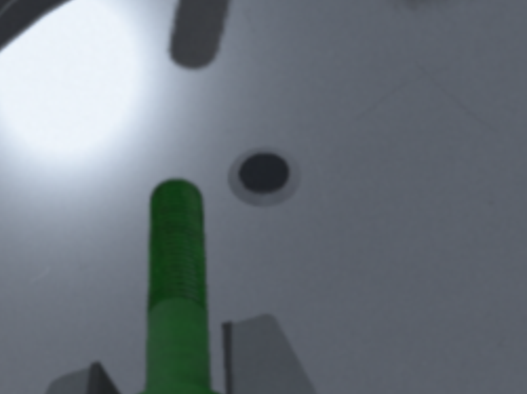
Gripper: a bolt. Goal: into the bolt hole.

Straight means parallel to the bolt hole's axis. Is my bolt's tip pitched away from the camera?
Yes.

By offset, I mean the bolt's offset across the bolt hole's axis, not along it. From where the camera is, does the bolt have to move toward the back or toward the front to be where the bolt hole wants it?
back

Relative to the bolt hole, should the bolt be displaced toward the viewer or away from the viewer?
Away from the viewer

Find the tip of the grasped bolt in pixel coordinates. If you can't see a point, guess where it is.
[176, 199]

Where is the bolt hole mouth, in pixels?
[264, 177]

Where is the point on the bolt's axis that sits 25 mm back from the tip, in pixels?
[177, 348]

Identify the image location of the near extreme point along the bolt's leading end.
[174, 176]

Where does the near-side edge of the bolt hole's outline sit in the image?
[263, 156]

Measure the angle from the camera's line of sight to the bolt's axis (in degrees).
33°

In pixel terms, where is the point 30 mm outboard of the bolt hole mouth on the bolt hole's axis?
[283, 341]

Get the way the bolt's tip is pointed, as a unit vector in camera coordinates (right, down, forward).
[0.00, -0.65, 0.76]

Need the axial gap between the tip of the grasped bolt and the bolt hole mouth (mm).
16.7 mm

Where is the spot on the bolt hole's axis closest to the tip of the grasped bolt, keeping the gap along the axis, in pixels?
[274, 261]

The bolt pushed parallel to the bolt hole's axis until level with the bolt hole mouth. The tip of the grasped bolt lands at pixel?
[175, 118]
